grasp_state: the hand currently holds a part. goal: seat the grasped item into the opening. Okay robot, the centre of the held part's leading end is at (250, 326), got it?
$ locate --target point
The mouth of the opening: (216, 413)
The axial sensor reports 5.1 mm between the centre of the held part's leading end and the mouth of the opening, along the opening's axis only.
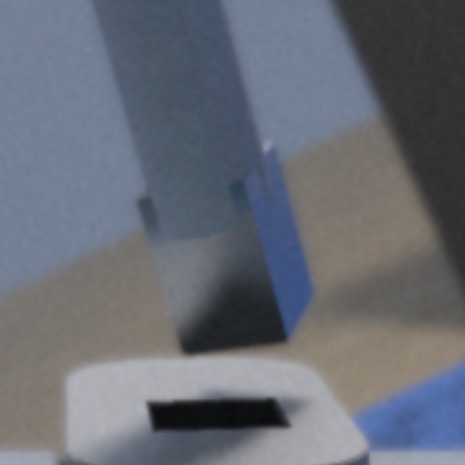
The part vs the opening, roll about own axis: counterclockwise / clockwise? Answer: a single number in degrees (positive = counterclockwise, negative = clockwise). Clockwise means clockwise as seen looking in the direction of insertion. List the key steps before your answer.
Across its tip, its midline runs from (201, 332) to (300, 320)
Matched to the opening, that would run from (199, 341) to (301, 311)
So it's rolled about 24° clockwise
So: -24

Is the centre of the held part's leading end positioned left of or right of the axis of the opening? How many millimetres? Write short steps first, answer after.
Tip at (250, 326), opening at (216, 413)
Gap along the axis ≈ 5.1 mm
Pushed straight in, it lands at (251, 395)
Its miss has a component of 34.6 px right
Scale that way ≈ 13.82 px/mm
Offset = 34.6 / 13.82 = 2.5 mm
So: Right, 2.5 mm

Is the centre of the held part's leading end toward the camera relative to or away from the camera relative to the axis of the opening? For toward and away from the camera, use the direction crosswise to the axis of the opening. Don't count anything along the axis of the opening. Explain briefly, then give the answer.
Tip at (250, 326), opening at (216, 413)
Gap along the axis ≈ 5.1 mm
Pushed straight in, it lands at (251, 395)
Its miss has a component of 18.7 px away from the camera
Scale that way ≈ 3.05 px/mm
Offset = 18.7 / 3.05 = 6.1 mm
So: Away

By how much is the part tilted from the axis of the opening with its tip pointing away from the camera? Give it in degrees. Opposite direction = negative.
12

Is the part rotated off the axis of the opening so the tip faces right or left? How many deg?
Right, 14°

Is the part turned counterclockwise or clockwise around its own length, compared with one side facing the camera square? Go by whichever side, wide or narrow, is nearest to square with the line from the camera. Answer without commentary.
Clockwise
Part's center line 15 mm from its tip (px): (197, 137)
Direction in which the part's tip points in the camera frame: [0.27, 0.91, 0.31]
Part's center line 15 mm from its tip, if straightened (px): (248, 123)
